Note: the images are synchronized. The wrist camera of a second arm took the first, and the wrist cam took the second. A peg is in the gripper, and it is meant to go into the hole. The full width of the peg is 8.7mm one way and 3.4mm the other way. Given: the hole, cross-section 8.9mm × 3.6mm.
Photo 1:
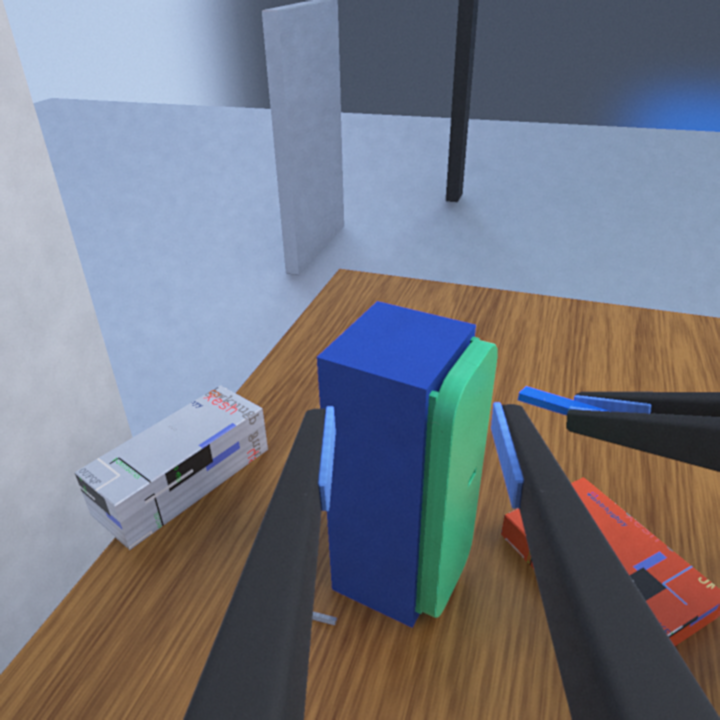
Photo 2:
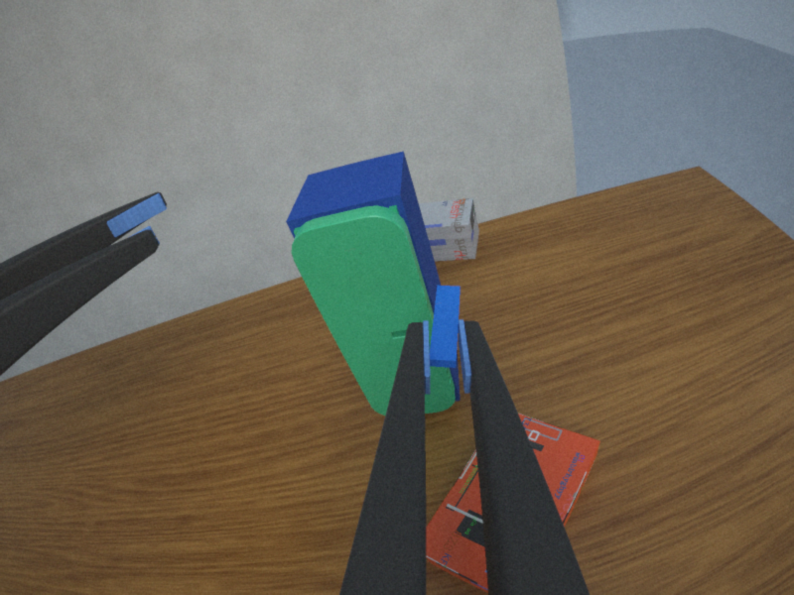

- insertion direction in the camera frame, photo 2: [0.04, -0.67, 0.74]
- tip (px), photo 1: [521, 393]
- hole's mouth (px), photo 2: [401, 334]
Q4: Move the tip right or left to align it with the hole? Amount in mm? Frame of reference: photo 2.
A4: left, 19.3 mm
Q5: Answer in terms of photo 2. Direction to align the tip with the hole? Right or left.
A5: left
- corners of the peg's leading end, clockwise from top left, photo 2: [437, 285], [460, 286], [459, 293], [437, 292]
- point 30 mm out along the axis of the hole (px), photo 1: [544, 502]
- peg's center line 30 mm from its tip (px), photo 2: [443, 347]
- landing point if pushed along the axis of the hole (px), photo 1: [500, 387]
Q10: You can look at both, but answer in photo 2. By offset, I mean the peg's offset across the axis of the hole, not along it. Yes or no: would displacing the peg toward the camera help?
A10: No
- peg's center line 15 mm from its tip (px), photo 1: [557, 404]
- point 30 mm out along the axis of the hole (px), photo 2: [398, 388]
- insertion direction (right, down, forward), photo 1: [-0.87, -0.26, 0.42]
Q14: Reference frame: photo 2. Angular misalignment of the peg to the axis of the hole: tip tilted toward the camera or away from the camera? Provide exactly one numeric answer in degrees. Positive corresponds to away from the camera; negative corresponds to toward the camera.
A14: 1
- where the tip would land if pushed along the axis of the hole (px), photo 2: [447, 274]
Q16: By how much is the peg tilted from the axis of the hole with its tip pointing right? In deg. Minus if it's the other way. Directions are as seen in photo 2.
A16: 5
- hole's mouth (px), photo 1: [472, 476]
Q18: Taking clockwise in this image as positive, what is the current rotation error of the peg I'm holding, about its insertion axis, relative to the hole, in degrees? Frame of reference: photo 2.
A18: +12°
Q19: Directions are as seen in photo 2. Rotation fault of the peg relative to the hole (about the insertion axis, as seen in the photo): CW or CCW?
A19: CW
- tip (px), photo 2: [448, 289]
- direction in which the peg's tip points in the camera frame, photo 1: [-0.82, -0.28, 0.50]
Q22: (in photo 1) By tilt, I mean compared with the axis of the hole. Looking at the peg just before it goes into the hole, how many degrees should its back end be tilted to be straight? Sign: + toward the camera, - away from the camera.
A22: -5°
